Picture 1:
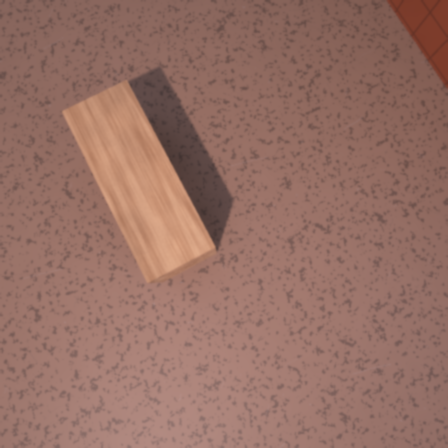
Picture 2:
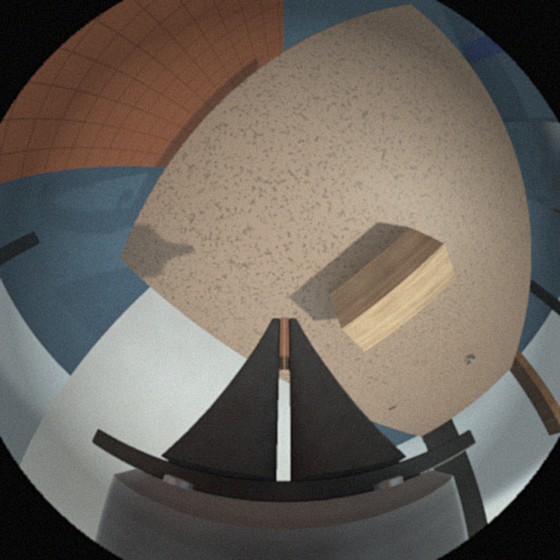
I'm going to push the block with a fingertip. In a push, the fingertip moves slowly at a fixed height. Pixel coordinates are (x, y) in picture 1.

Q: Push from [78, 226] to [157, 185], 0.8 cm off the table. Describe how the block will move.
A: It slides, and turns clockwise by about 40° (seen from above).
